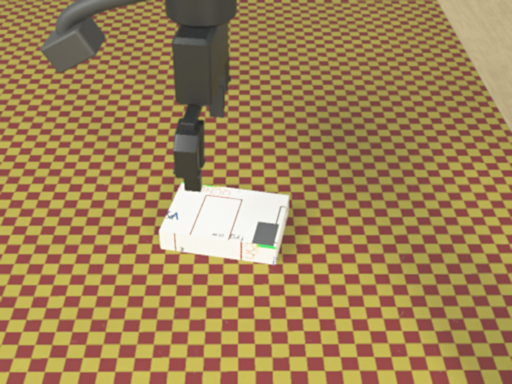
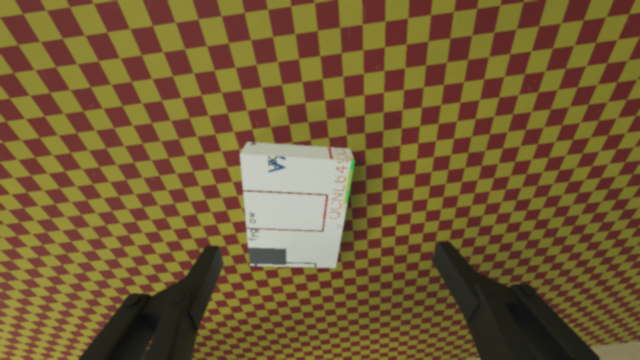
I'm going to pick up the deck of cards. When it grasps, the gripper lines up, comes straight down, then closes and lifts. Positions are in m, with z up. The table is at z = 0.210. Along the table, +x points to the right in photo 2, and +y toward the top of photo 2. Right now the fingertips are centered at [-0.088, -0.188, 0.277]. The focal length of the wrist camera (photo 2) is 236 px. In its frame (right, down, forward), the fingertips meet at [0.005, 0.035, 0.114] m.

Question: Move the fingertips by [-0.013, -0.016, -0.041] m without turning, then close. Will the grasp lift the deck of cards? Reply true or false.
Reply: false

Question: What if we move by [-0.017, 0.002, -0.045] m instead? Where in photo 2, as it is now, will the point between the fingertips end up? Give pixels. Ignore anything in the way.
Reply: [297, 198]

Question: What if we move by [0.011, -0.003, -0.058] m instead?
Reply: [339, 192]

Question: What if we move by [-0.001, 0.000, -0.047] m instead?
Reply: [323, 198]

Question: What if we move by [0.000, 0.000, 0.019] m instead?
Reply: [334, 288]

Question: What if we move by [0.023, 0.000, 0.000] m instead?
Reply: [377, 251]

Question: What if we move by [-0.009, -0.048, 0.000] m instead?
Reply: [312, 312]
